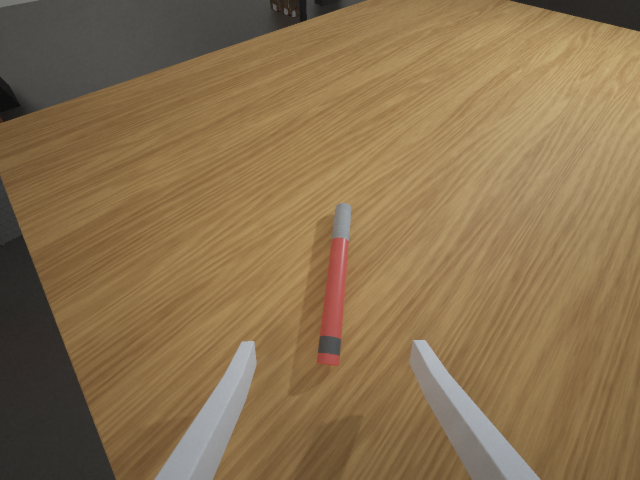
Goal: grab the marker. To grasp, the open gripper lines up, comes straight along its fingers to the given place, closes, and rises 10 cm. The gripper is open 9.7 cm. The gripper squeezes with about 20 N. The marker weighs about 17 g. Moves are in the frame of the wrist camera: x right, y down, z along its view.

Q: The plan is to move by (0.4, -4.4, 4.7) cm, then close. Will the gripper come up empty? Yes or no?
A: No

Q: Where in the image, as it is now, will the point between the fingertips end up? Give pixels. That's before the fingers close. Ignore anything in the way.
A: (334, 271)
